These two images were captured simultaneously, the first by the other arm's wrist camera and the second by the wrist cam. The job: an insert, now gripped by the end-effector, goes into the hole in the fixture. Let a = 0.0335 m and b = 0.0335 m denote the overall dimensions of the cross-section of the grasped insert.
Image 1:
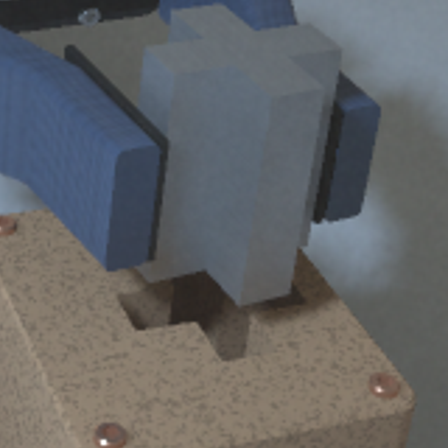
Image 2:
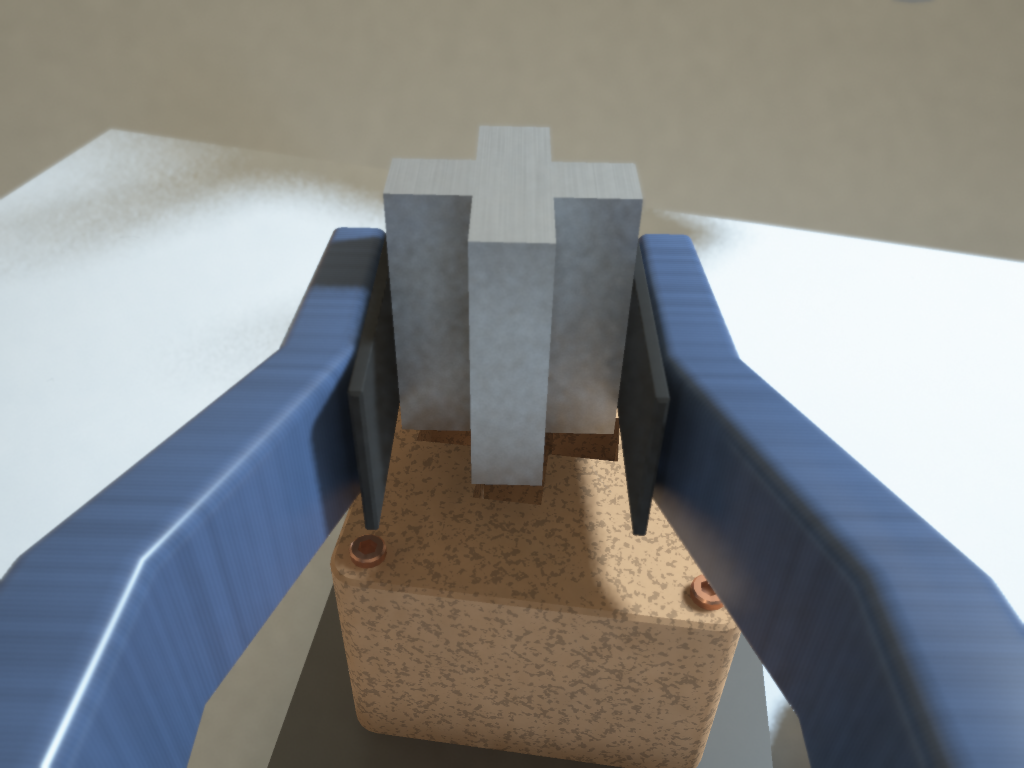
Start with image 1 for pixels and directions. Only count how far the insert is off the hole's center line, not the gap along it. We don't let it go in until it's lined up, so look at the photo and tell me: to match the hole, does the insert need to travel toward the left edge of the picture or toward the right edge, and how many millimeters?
Toward the right edge, 1 mm
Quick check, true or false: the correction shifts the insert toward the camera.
True
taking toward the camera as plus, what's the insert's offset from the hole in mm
-5 mm
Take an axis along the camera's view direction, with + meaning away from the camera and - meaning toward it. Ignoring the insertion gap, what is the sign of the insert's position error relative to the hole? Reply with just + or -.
+
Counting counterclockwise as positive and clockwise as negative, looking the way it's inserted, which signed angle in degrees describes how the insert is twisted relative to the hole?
7°
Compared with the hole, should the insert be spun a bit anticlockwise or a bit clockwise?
clockwise
